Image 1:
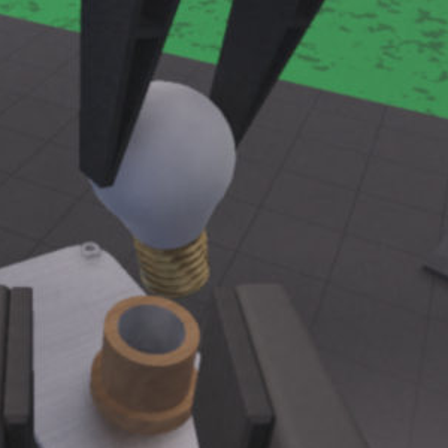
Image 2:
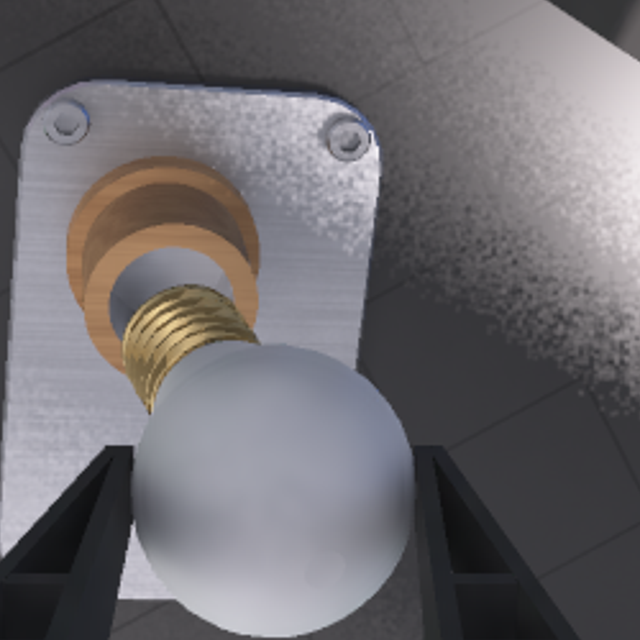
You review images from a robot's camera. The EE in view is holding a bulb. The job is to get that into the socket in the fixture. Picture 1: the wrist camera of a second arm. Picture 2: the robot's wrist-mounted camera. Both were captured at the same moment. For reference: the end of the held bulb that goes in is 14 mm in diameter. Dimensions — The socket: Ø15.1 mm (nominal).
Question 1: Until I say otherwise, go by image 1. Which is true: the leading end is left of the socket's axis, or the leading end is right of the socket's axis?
right
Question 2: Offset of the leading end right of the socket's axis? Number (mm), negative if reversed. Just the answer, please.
3
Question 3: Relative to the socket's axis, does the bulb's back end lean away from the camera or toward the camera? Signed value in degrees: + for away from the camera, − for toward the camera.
-6
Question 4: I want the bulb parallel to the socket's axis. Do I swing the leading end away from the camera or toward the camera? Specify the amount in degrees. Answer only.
toward, 6 deg
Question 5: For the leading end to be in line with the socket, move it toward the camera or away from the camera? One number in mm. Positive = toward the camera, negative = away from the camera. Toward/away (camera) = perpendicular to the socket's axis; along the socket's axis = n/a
-3
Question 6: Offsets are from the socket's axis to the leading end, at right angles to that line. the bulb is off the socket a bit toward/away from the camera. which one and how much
toward, 3 mm
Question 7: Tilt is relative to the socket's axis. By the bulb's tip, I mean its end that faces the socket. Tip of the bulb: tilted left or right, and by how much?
Right by 11°
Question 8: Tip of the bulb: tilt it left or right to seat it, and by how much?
Left by 11°
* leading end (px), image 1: (174, 274)
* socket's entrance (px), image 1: (151, 328)
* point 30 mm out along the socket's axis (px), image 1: (166, 219)
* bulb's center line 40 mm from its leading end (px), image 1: (152, 109)
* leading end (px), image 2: (180, 339)
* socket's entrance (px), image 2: (171, 305)
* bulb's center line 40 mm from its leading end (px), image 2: (311, 548)
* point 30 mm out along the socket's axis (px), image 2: (190, 422)
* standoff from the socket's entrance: 19 mm
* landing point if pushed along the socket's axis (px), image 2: (169, 273)
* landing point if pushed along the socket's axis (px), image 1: (164, 340)
